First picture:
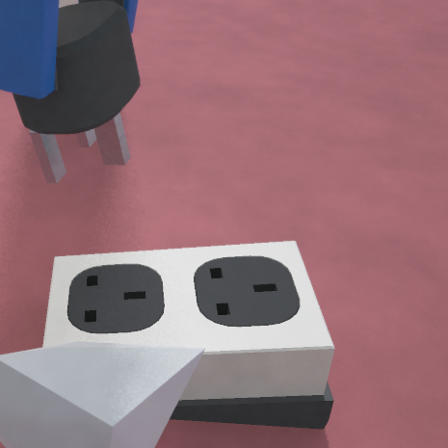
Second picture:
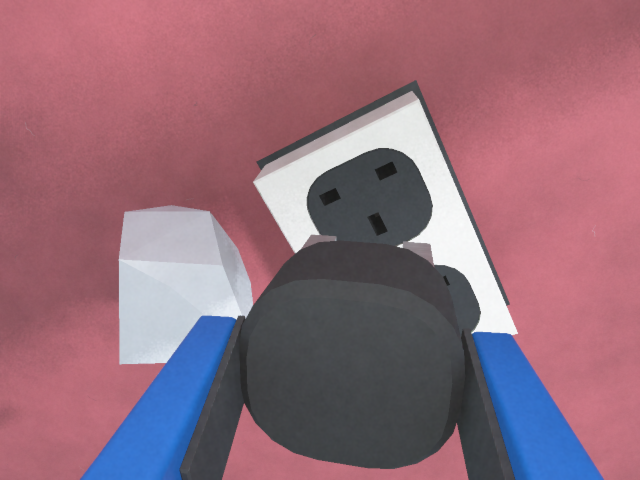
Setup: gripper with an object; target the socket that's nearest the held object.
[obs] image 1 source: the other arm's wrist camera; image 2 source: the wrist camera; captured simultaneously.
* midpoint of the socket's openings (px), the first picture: [115, 296]
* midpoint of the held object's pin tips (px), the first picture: [97, 161]
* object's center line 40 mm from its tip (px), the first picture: [63, 36]
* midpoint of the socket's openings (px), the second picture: [368, 206]
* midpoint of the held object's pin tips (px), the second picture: [367, 282]
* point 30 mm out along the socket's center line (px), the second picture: [369, 241]
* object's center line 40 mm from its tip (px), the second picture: [346, 376]
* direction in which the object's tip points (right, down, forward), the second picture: [0.19, -0.28, 0.94]
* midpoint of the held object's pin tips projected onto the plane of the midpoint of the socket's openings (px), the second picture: [366, 203]
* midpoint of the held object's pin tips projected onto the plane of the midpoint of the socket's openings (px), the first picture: [110, 297]
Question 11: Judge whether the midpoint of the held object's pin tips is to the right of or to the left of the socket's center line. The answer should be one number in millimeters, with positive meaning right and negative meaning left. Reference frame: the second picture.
-1
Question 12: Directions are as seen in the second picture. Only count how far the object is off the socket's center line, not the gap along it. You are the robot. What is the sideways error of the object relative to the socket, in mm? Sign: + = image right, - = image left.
-1 mm
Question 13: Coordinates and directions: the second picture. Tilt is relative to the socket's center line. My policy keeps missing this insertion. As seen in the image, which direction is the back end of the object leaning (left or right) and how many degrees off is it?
Left, 5 degrees
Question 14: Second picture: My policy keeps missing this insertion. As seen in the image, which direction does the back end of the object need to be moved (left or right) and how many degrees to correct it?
Right, 5 degrees
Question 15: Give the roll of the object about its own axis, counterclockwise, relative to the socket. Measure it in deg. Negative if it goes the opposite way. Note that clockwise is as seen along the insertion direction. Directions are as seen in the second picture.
-28
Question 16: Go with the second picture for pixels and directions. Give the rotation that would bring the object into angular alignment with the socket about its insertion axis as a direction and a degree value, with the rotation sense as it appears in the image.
anticlockwise 28 deg
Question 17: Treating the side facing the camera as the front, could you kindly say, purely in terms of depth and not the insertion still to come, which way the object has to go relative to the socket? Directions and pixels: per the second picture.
Toward the back
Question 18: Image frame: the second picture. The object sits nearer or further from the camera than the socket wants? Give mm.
Nearer, 2 mm.
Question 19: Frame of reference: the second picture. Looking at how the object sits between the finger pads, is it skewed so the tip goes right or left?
right
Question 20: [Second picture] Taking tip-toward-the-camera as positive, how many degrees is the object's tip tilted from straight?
-8 degrees
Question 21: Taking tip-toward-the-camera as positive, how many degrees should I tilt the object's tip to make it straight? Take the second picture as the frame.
8 degrees
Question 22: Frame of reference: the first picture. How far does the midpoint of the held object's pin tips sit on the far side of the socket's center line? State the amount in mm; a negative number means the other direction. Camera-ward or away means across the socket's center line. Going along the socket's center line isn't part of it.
0
